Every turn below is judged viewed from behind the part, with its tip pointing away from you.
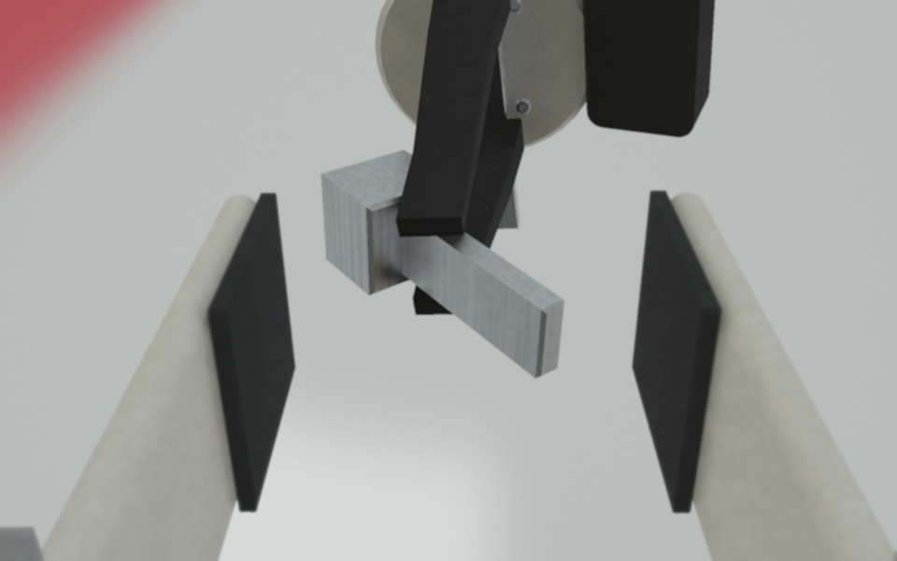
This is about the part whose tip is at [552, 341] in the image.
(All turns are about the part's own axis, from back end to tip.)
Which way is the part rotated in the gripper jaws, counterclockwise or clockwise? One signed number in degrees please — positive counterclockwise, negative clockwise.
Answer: 11

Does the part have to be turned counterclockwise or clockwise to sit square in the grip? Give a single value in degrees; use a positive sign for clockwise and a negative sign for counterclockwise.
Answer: 11
